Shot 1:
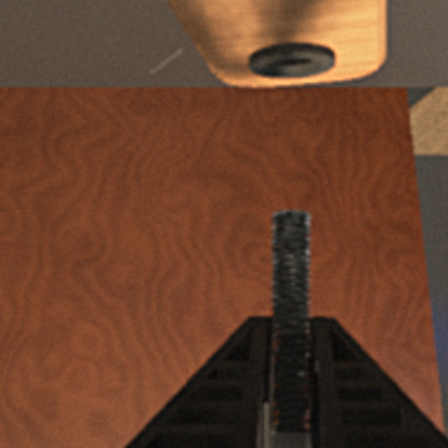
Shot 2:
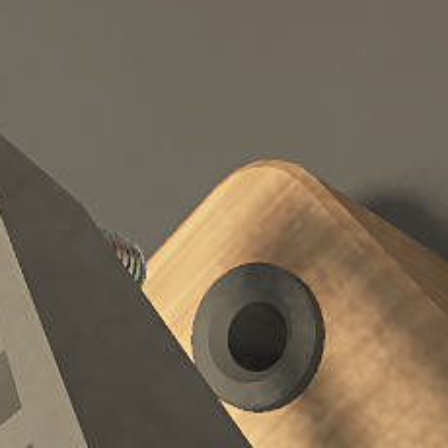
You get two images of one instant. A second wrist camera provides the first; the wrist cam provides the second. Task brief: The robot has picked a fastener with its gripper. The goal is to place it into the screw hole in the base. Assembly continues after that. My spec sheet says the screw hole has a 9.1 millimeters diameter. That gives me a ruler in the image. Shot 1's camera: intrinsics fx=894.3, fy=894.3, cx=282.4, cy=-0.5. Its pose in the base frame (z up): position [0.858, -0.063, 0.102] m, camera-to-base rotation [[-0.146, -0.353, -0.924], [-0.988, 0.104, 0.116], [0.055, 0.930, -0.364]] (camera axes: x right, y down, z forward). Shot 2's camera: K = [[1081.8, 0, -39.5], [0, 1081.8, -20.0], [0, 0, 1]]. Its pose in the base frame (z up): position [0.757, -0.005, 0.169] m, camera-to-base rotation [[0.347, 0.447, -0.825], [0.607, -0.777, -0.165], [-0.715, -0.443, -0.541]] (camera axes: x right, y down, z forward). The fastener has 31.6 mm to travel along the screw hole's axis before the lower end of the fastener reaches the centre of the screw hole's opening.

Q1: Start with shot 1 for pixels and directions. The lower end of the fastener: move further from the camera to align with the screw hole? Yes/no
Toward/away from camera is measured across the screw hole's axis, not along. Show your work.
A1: Shot 1: leading end at [291, 214], screw hole at [292, 67]
Shot 2: leading end at [117, 272], screw hole at [248, 332]
Let g be the gap along the axis, d the offset away from shot 1's camera, and s the offset to the right in shot 1
s ≈ -2.1 mm
In shot 1 it looks 29.1 mm out along the axis: 0.96 g + 0.29 d = 29.1
In shot 2 it looks 15.0 mm out along the axis: 0.59 g + 0.69 d + 0.41 s = 15.0
Solving: g = 31.5 mm, d = -4.0 mm
So: Yes
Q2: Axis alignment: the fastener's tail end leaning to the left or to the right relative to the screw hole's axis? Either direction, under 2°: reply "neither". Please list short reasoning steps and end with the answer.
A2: Leading end at [291, 214]
30 mm back along its center line: [291, 376]
If it were straight, that would be at [300, 377]
The difference has a component of 9.1 px to the left
At about 5.41 px/mm, that's 9.1 / 5.41 = 1.7 mm
Its tail end leans asin(1.7 / 30) = 3° that way, so its leading end points to the right
So: Left
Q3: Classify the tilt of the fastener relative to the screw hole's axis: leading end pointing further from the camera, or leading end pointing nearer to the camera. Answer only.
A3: Further
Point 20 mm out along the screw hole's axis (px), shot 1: [298, 159]
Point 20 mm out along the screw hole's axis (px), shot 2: [154, 288]
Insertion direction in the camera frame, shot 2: [0.71, 0.44, 0.54]
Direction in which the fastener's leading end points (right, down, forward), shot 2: [0.63, 0.40, 0.66]
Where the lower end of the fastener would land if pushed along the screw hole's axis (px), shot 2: [275, 346]
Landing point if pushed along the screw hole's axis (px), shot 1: [282, 62]
